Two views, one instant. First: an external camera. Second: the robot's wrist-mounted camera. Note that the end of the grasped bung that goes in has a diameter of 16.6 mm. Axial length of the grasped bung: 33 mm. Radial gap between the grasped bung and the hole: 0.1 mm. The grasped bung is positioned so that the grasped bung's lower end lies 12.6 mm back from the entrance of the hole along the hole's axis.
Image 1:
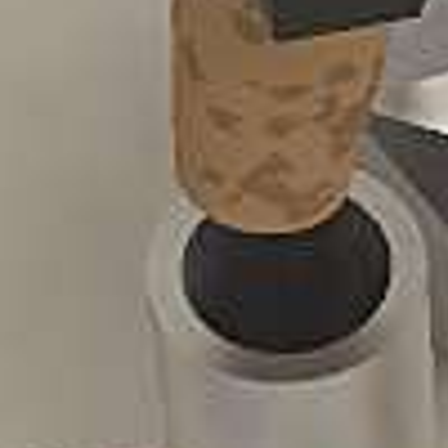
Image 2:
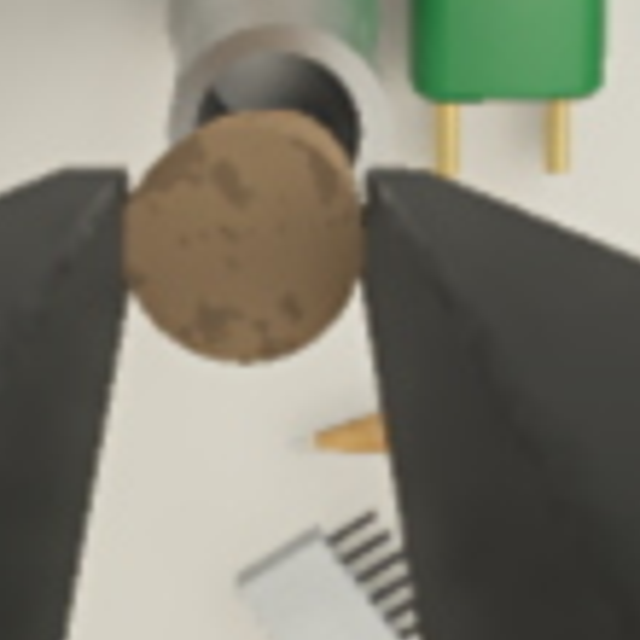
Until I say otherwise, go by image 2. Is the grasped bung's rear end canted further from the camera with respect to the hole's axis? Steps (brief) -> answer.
Tip at [274, 182]
30 mm back along its center line: [245, 239]
If it were straight, that would be at [279, 309]
The difference has a component of 68.5 px nearer to the camera
At about 12.66 px/mm, that's 68.5 / 12.66 = 5.4 mm
Its rear end leans asin(5.4 / 30) = 10° that way, so its tip points further from the camera
Answer: no
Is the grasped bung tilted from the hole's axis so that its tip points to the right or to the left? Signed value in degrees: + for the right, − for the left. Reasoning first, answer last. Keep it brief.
Tip at [274, 182]
30 mm back along its center line: [245, 239]
If it were straight, that would be at [279, 309]
The difference has a component of 31.1 px to the left
At about 13.55 px/mm, that's 31.1 / 13.55 = 2.3 mm
Its rear end leans asin(2.3 / 30) = 4° that way, so its tip points to the right
Answer: 4
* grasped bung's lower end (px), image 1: [262, 170]
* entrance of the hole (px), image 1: [286, 267]
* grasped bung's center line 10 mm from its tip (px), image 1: [274, 77]
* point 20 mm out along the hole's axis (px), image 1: [272, 112]
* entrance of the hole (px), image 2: [278, 133]
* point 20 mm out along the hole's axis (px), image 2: [281, 197]
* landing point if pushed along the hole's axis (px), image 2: [273, 143]
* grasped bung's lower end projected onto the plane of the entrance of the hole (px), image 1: [271, 265]
